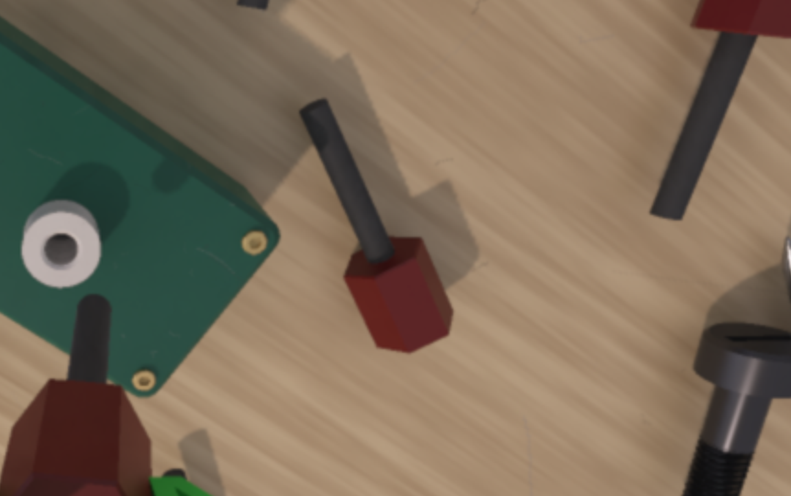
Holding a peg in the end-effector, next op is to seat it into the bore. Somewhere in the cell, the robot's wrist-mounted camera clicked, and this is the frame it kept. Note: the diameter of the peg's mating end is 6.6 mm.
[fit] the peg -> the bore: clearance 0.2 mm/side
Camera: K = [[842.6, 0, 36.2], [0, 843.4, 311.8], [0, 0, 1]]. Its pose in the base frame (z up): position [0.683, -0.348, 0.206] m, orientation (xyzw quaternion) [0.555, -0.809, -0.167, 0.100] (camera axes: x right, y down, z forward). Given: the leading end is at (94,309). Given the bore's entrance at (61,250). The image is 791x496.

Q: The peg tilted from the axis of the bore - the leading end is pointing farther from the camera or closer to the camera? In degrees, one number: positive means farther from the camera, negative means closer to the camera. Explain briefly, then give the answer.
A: Leading end at (94,309)
50 mm back along its center line: (77,465)
If it were straight, that would be at (108,448)
The difference has a component of 16.4 px farther from the camera
At about 6.28 px/mm, that's 16.4 / 6.28 = 2.6 mm
Its back end leans asin(2.6 / 50) = 3° that way, so its leading end points closer to the camera
Final answer: -3

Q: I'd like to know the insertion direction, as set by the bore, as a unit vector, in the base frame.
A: [0.00, 0.00, -1.00]

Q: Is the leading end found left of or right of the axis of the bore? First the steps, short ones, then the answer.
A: Leading end at (94,309), bore at (61,250)
Gap along the axis ≈ 14.1 mm
Pushed straight in, it lands at (91,283)
Its miss has a component of 28.1 px right
Scale that way ≈ 4.89 px/mm
Offset = 28.1 / 4.89 = 5.7 mm
Final answer: Right

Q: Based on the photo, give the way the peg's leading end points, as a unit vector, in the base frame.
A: [0.02, -0.10, -0.99]

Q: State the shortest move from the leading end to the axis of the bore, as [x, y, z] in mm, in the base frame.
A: [9.0, 3.3, 0.0]

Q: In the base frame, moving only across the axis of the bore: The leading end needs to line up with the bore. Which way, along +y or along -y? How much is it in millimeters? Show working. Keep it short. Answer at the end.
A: Move right ≈ -5.8 mm, along [-0.29, -0.96, 0.00]
Move farther from the camera ≈ -7.6 mm, along [-0.96, 0.29, 0.00]
y: -5.8 × -0.96 + -7.6 × 0.29 = 3.4 mm
Final answer: +y, 3.4 mm

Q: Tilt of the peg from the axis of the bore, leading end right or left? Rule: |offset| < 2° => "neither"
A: Right

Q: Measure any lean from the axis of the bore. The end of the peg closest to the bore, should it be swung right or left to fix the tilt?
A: It should be swung left.

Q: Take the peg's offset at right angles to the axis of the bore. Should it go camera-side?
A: Yes.

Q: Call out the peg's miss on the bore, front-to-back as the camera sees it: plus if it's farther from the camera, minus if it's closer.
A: +7.6 mm
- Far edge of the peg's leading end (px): (95,325)
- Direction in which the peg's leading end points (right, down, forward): [0.11, -0.43, 0.90]
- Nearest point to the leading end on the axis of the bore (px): (61,273)
